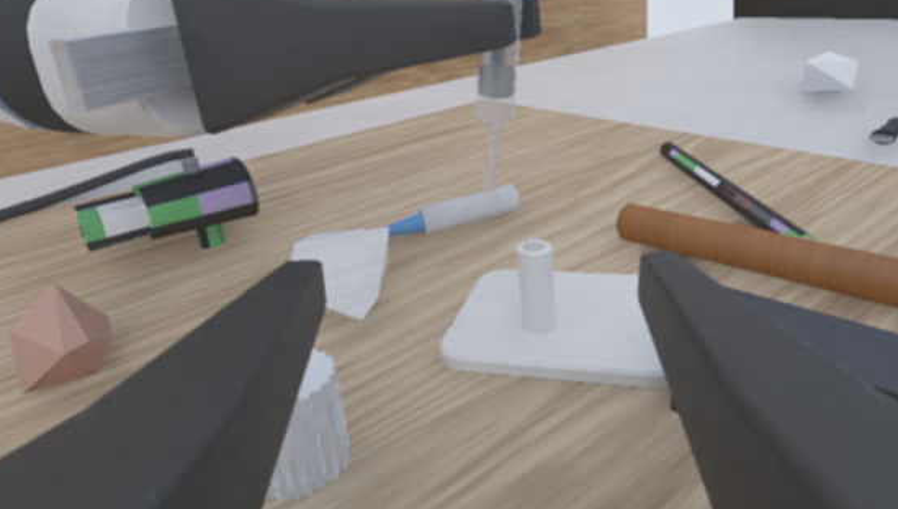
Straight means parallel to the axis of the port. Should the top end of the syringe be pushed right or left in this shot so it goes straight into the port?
Left.
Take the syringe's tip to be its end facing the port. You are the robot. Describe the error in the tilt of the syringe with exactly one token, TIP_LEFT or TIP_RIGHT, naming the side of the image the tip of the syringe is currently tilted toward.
TIP_LEFT
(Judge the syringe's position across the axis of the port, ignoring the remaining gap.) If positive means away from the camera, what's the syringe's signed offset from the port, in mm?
+5.9 mm
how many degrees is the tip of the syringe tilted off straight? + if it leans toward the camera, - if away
-8°
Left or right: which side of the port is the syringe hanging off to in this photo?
left
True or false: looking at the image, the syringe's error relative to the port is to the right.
False
